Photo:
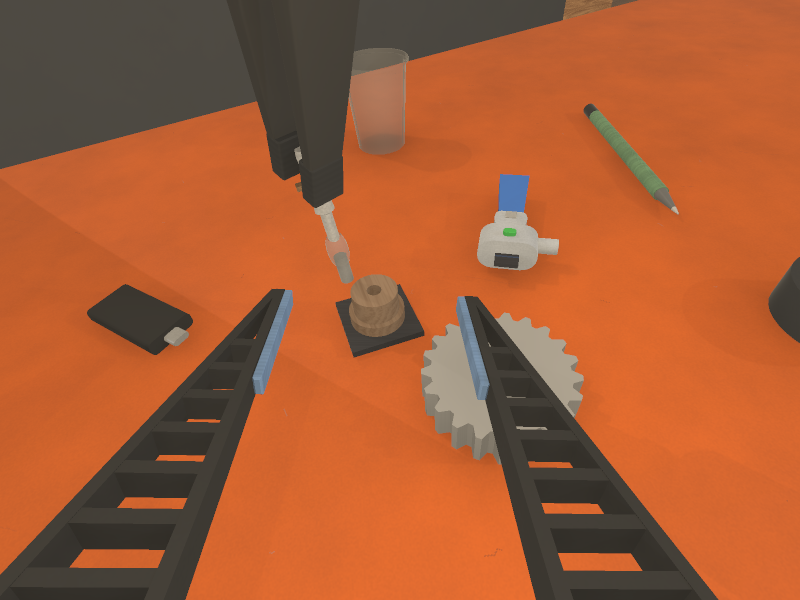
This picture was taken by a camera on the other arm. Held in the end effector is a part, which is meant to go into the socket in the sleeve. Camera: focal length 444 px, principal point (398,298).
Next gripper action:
Tilt the part's top 6 degrees right and 5 degrees to the near side, pivoting on its lower end. Move the part 10 mm right and 7 mm to the near side. Then slide it straight in.

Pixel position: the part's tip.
(347,279)

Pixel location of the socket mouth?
(374,290)

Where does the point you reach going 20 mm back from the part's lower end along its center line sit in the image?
(333,237)

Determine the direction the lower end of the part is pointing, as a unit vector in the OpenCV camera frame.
[0.18, 0.75, 0.64]

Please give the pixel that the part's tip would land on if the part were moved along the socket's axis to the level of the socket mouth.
(348,282)
